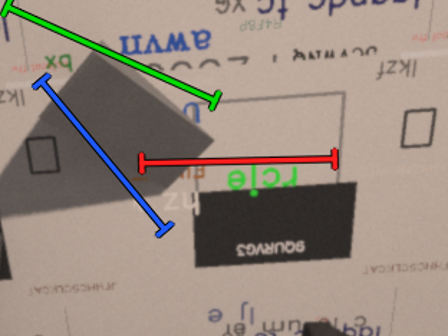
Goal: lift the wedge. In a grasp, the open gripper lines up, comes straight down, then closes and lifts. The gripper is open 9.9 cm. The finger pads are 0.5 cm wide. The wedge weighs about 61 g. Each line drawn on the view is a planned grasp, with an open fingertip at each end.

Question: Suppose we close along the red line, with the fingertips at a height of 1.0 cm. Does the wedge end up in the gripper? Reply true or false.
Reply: false
